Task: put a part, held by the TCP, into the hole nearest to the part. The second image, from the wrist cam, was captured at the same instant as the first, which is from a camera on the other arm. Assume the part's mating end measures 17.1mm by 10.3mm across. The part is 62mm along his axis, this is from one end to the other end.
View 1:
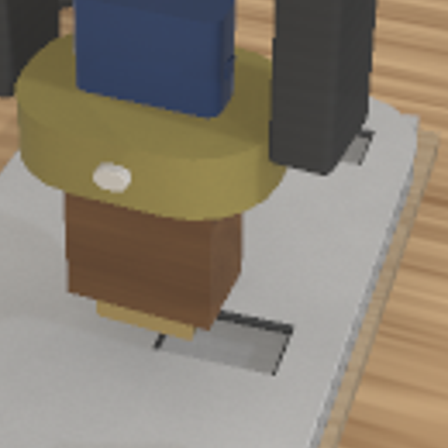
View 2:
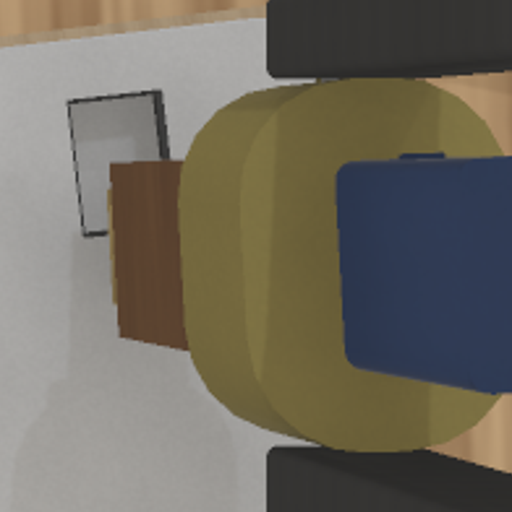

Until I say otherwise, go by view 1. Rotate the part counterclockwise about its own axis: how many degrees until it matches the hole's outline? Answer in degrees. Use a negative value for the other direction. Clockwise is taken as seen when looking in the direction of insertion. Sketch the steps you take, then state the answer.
Across its tip, its midline runs from (110, 298) to (200, 322)
Matched to the hole, that would run from (109, 300) to (201, 320)
So it's rolled about 4° clockwise
Answer: 4
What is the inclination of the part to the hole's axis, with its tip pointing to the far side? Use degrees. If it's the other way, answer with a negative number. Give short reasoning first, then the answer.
If it were straight, the part would be seen about 53° from end-on
It's seen about 48° from end-on
Its rear end leans 53 - 48 = 5° to the near side, so its tip points to the far side
Answer: 5
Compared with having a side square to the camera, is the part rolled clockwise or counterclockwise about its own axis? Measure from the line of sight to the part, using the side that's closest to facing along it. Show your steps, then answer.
Across its tip, its midline runs from (110, 298) to (200, 322)
Square to the camera, that would run from (107, 310) to (203, 310)
So it's rolled about 22° clockwise
Answer: Clockwise
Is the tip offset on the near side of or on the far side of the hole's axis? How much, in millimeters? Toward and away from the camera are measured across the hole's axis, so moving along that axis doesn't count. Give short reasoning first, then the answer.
View 1: tip at (155, 310), hole at (224, 337)
View 2: tip at (142, 245), hole at (122, 163)
Let g be the gap along the axis, d the offset away from view 1's camera, and s the offset to the right in view 1
s ≈ -11.7 mm
In view 1 it looks 3.8 mm out along the axis: 0.79 g + 0.61 d + 0.02 s = 3.8
In view 2 it looks 2.5 mm out along the axis: 0.43 g - 0.84 d - 0.33 s = 2.5
Solving: g = 2.8 mm, d = 3.0 mm
Answer: 3.0 mm to the far side
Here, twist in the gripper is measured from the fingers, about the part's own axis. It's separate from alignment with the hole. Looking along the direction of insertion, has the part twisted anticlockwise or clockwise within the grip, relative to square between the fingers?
anticlockwise
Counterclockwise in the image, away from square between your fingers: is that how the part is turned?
Yes
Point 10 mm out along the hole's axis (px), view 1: (226, 288)
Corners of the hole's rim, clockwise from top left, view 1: (179, 303), (290, 327), (271, 372), (157, 346)
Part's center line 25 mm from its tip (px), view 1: (154, 192)
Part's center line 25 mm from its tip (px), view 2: (257, 254)
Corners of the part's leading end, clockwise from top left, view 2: (106, 191), (171, 188), (177, 298), (112, 301)
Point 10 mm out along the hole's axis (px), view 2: (157, 163)
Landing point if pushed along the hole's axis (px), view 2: (133, 244)
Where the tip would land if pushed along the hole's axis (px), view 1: (154, 322)
